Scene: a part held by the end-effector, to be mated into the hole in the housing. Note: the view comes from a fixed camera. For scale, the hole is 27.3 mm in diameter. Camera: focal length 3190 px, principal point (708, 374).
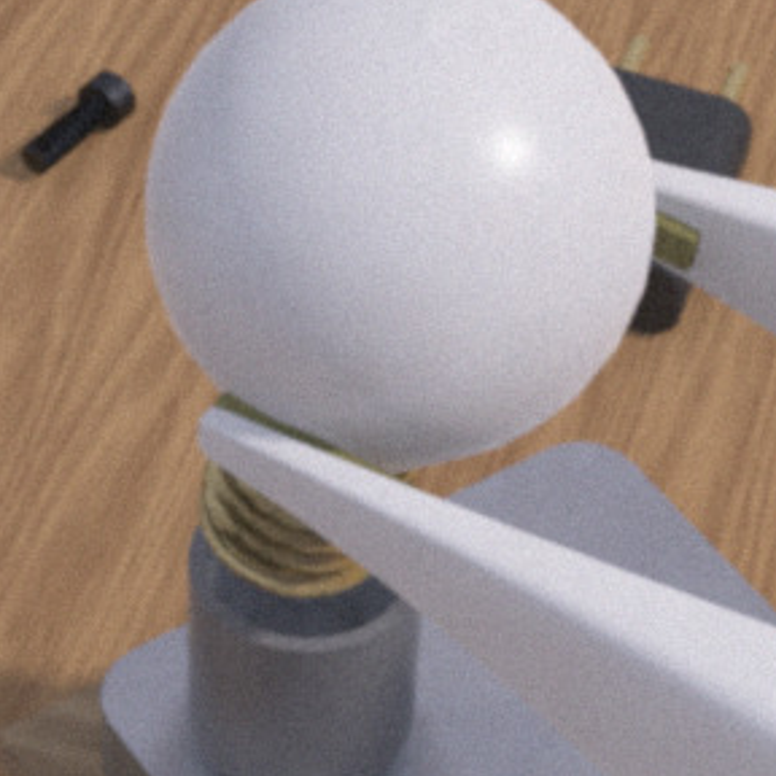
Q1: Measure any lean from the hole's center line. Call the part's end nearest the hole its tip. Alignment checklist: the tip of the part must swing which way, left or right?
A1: right
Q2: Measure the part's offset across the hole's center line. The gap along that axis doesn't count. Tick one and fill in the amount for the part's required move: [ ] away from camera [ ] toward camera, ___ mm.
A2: Away from camera, 7.4 mm
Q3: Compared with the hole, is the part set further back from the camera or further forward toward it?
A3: Further forward
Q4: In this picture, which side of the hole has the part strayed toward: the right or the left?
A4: It has strayed toward the left.
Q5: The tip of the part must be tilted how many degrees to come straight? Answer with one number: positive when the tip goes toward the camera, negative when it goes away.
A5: +4°
